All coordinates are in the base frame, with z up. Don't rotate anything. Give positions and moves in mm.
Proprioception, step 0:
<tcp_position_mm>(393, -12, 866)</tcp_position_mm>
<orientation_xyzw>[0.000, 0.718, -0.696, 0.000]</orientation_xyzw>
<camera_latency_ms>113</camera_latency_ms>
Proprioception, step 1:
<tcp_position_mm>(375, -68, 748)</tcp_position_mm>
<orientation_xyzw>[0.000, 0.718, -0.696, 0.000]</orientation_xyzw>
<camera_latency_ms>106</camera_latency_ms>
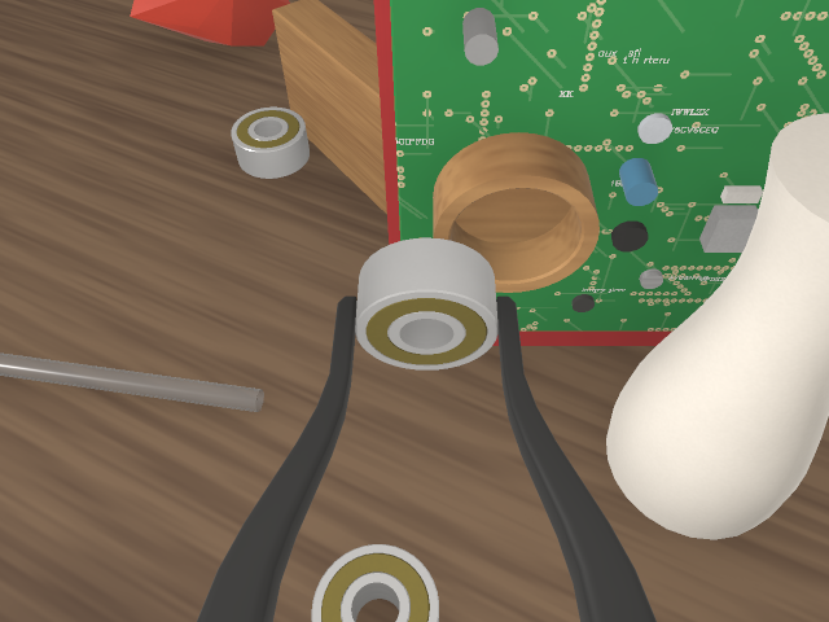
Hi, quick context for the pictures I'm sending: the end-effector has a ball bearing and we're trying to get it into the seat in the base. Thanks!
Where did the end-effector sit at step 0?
(393, -12, 866)
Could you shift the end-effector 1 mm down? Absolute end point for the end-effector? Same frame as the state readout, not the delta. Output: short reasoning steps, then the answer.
Now at (375, -68, 748)
Move by (0, 0, -1)
x: 375 + 0 = 375
y: -68 + 0 = -68
z: 748 - 1 = 747
Answer: (375, -68, 747)
